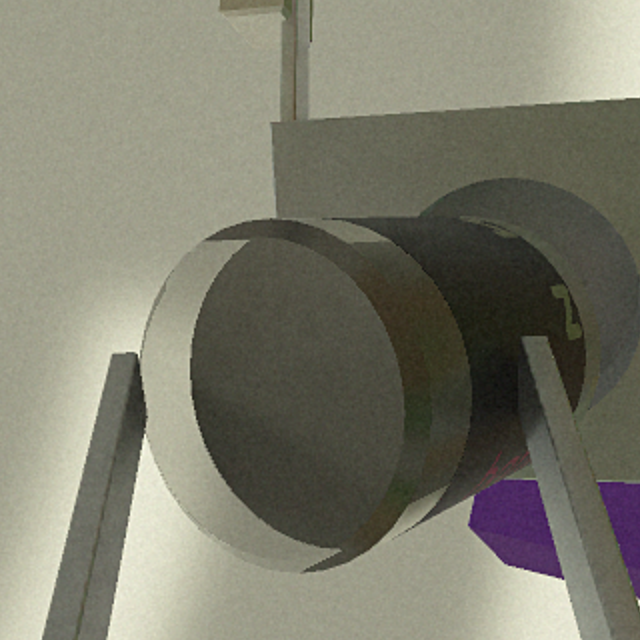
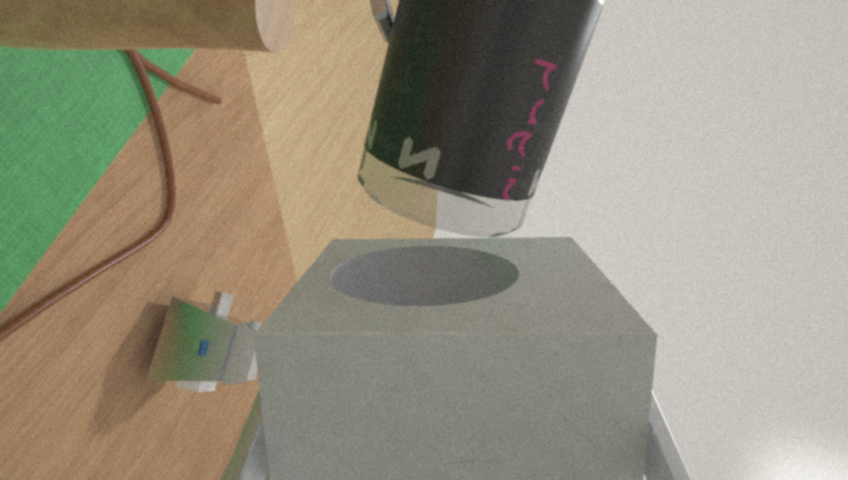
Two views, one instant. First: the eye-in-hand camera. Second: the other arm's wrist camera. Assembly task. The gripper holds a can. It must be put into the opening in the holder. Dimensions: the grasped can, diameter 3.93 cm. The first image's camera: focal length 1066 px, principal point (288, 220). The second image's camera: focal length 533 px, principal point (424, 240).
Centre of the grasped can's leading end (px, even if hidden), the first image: (480, 342)
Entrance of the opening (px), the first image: (509, 305)
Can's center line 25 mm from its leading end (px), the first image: (407, 360)
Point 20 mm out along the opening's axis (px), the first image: (499, 326)
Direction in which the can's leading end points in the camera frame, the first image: [0.55, 0.00, 0.83]
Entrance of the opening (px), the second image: (424, 271)
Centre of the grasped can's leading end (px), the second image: (438, 204)
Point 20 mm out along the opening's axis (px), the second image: (422, 185)
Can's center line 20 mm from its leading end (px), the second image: (464, 119)
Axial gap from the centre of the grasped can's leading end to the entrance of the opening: 15.0 mm
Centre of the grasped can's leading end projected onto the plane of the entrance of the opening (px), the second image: (439, 266)
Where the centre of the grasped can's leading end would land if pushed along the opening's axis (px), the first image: (489, 325)
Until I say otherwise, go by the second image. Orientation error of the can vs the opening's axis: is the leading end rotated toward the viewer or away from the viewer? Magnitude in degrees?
5.8 deg away
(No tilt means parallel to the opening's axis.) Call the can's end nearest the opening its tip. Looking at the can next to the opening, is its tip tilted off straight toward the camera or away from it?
Its tip is tilted off away from the camera.
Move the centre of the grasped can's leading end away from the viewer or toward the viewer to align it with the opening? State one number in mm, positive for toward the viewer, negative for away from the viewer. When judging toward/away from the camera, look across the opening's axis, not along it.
+3.2
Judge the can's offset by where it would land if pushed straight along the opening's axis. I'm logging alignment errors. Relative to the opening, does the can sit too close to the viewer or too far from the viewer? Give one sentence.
It sits too far from the viewer.
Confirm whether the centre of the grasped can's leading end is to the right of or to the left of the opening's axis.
Right
